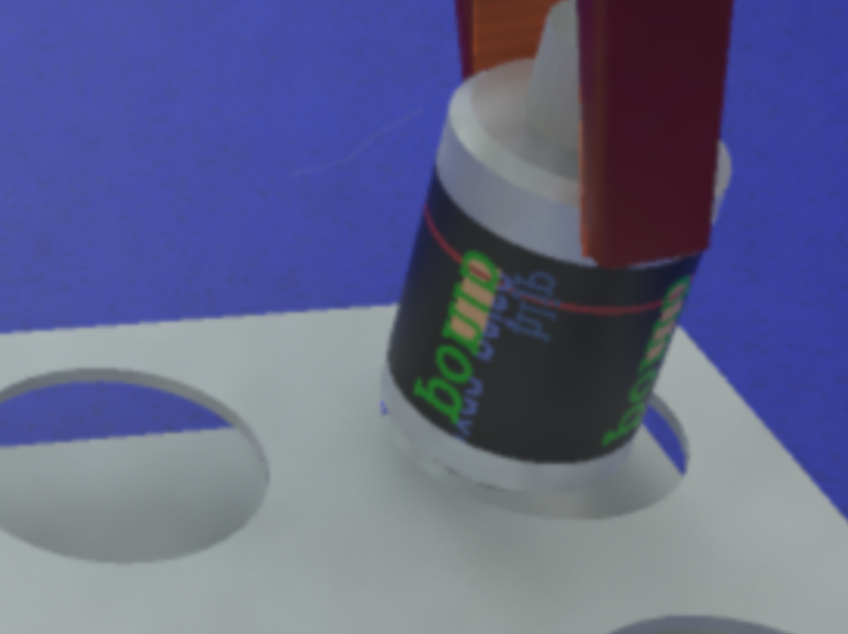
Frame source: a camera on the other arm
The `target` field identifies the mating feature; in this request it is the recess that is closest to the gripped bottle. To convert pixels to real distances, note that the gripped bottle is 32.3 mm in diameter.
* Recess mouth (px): (533, 422)
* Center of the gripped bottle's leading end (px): (502, 417)
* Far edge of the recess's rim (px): (548, 343)
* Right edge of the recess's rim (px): (689, 457)
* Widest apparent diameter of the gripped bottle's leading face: 228 px
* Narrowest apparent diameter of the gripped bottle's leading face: 135 px
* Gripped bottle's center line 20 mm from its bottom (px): (539, 294)
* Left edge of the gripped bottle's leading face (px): (394, 385)
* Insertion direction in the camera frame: [-0.04, 0.87, 0.49]
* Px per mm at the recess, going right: 8.0
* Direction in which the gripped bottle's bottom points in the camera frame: [-0.09, 0.82, 0.56]
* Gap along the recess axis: 1.5 mm
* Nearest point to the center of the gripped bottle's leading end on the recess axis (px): (535, 413)
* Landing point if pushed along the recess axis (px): (500, 426)
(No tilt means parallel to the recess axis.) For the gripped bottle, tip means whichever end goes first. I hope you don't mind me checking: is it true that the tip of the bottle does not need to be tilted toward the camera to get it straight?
No
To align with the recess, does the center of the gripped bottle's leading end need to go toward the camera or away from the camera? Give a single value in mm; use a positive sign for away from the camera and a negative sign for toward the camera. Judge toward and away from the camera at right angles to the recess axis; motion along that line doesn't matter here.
2.5
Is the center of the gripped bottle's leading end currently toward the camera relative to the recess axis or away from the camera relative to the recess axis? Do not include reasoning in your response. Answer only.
Toward
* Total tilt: 5.5 deg
